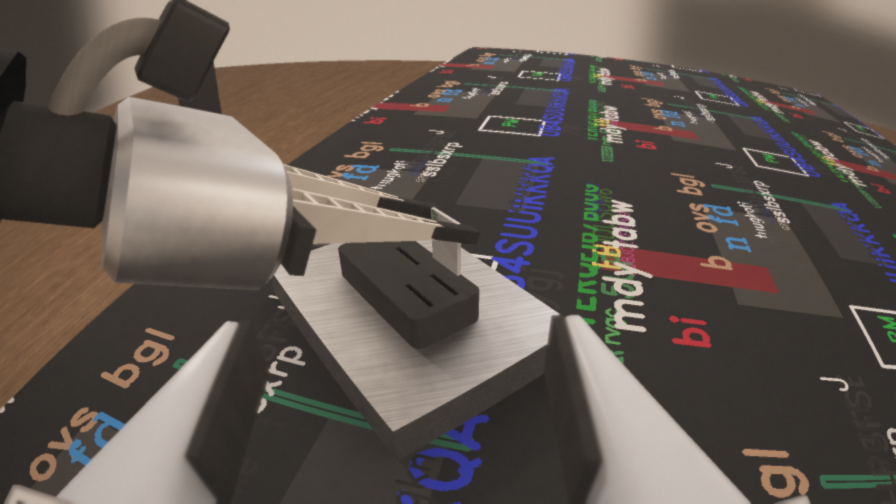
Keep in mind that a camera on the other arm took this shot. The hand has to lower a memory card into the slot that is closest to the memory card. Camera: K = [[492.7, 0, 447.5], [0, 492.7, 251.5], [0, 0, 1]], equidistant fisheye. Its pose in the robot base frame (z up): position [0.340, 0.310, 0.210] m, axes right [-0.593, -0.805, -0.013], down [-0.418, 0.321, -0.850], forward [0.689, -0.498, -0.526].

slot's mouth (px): [443, 284]
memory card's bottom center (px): [446, 265]
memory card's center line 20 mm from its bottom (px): [445, 235]
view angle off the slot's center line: 55°
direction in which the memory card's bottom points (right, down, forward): [0.01, 0.85, 0.53]
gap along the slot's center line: 12 mm
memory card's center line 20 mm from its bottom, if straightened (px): [445, 235]
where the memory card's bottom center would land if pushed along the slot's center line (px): [446, 282]
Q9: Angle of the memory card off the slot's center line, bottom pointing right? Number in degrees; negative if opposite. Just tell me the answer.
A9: 0
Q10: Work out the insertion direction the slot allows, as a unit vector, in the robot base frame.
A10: [0.00, 0.00, -1.00]
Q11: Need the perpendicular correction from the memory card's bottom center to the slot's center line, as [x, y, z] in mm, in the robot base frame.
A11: [0.0, 2.0, 0.0]
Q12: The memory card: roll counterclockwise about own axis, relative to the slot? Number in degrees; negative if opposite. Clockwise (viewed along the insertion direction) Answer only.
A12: 0
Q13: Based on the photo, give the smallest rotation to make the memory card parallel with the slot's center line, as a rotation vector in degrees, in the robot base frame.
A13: [0, 0, 0]
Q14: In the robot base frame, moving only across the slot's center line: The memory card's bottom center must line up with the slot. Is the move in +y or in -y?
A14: +y
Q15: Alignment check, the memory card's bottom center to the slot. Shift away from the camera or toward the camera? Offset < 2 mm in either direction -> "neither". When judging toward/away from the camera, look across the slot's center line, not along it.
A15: neither
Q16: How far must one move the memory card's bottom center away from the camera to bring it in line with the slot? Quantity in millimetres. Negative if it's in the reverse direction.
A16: -1
